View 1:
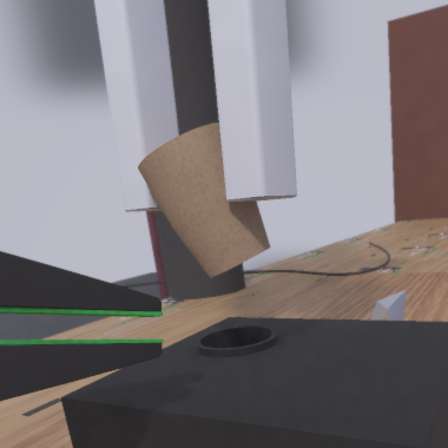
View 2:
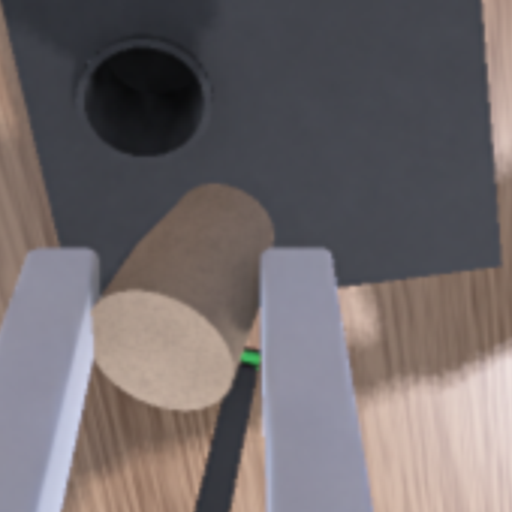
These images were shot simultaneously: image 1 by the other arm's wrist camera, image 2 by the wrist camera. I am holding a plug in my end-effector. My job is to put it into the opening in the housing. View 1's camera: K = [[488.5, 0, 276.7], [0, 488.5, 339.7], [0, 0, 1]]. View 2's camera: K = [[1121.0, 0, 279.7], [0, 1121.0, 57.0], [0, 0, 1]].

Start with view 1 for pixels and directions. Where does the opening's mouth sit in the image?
[236, 336]

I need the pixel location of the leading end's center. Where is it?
[240, 262]

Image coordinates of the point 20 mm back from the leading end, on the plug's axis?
[205, 192]

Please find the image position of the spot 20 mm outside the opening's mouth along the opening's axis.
[228, 275]

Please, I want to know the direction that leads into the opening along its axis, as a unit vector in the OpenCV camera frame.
[0.10, 0.95, 0.28]

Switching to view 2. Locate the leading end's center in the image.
[225, 225]

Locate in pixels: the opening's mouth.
[144, 103]

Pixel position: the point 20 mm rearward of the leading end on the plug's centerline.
[186, 299]

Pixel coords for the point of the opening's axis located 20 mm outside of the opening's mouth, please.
[135, 147]

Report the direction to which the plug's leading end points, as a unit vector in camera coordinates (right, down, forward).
[0.29, -0.49, 0.82]

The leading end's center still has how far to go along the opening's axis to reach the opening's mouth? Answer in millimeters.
25.9 mm

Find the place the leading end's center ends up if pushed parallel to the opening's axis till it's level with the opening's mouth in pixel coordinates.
[227, 160]

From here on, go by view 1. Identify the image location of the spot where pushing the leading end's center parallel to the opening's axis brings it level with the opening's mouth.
[251, 353]

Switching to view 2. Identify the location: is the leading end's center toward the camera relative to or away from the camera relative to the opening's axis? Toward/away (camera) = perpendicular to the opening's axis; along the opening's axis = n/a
away

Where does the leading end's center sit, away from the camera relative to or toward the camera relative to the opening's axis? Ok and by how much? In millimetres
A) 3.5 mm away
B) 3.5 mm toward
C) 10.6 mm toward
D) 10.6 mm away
D

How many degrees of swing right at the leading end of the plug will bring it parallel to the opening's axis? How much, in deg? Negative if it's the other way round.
-16.8

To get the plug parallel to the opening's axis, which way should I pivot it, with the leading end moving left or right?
left

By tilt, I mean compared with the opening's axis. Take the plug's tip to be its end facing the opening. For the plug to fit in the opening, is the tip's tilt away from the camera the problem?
No

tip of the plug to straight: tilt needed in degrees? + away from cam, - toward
+12.1°

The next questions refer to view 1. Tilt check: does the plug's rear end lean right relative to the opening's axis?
no

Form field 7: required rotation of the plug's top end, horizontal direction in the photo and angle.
Right, 20.0°
